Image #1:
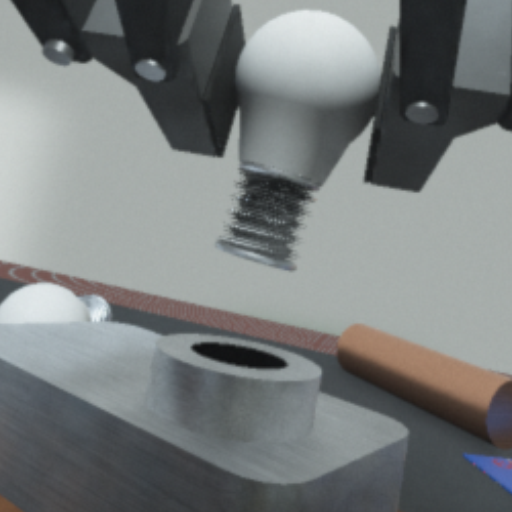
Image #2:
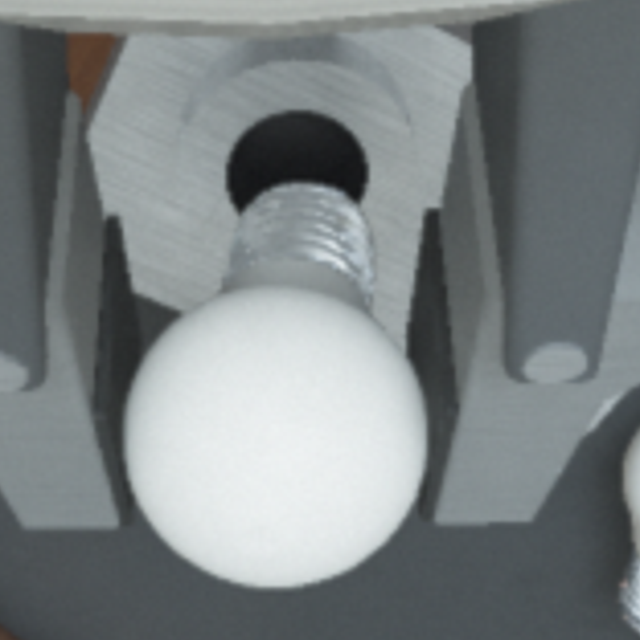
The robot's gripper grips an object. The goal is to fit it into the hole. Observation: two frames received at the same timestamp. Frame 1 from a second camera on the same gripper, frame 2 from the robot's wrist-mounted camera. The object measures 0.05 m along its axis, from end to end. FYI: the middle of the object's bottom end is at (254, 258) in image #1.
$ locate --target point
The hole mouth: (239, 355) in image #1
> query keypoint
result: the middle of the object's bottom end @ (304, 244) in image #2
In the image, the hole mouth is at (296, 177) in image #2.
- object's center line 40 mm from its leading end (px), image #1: (314, 63)
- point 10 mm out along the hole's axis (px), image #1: (249, 300)
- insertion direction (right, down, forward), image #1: [-0.18, 0.97, -0.15]
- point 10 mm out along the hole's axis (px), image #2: (298, 216)
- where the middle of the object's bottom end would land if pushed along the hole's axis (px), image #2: (300, 173)
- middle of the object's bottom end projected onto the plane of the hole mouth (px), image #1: (236, 355)
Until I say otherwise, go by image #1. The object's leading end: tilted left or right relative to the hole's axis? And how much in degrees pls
left, 6.1°
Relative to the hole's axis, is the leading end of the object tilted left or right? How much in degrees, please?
left, 6.1°
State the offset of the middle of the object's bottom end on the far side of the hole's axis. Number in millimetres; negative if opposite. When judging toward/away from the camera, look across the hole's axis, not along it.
-1
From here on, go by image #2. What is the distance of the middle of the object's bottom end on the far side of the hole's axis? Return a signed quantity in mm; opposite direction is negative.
-1
